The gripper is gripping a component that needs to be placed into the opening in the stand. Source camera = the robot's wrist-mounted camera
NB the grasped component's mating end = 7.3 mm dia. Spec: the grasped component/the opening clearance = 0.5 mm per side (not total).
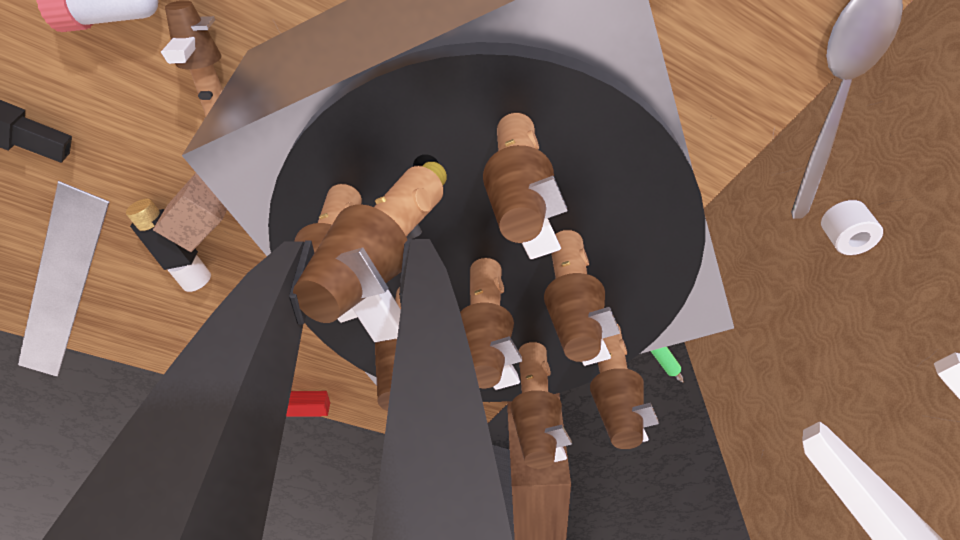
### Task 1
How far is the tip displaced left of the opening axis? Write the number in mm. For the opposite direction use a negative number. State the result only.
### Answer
-3
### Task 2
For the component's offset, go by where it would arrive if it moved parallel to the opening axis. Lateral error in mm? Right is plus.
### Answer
3 mm
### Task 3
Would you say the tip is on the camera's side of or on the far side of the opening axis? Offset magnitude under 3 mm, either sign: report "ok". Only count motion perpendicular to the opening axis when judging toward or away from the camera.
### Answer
camera's side
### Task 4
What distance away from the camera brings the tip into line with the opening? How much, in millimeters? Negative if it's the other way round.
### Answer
14
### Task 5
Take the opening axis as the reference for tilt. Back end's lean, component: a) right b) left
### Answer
b
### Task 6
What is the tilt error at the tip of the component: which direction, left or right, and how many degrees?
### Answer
Right, 19°
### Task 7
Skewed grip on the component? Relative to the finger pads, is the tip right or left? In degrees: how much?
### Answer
right, 22°
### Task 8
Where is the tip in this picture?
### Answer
(434, 173)
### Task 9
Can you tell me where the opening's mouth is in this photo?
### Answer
(426, 166)
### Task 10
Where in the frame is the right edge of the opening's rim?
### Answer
(439, 168)
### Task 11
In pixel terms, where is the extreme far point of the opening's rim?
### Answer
(424, 177)
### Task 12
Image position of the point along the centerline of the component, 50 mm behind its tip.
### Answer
(335, 281)
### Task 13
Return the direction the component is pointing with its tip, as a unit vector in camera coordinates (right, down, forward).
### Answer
[0.35, -0.56, 0.75]
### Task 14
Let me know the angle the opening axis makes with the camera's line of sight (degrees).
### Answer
30°
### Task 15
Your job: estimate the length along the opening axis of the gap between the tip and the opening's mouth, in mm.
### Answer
28 mm
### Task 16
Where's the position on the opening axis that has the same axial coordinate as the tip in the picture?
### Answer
(417, 216)
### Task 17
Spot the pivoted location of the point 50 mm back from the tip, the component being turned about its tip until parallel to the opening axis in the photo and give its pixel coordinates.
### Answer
(415, 300)
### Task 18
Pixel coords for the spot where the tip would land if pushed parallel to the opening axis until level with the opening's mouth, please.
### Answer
(441, 126)
